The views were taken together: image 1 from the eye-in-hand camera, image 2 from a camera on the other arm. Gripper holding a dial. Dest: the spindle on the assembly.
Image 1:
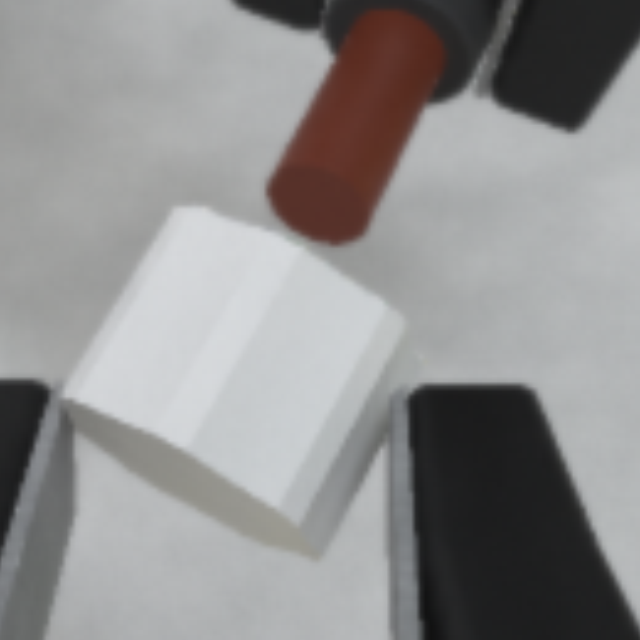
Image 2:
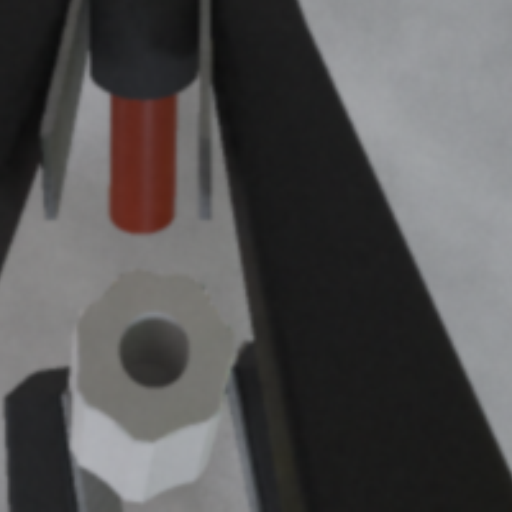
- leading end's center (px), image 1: [294, 287]
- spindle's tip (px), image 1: [317, 205]
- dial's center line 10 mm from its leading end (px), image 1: [225, 408]
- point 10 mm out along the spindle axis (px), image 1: [271, 295]
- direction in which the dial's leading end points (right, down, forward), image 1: [0.47, -0.80, 0.38]
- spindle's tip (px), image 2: [142, 212]
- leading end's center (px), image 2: [154, 348]
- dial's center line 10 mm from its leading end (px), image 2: [147, 387]
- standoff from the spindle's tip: 14.1 mm
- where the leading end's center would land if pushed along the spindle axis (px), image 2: [156, 250]
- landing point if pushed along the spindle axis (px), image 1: [360, 156]
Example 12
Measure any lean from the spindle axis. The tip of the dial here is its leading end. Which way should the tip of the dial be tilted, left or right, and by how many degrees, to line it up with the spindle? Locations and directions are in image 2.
Left, 5 degrees
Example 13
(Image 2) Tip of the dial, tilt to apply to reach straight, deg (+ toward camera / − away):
-22°
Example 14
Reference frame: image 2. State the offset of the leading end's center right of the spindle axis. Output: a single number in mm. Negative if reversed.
+1.9
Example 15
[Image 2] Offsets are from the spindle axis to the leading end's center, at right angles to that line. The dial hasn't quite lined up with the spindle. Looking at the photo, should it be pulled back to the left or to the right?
It should be pulled back to the left.
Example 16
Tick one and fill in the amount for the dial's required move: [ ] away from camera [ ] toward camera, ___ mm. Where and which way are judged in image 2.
Away from camera, 7.5 mm
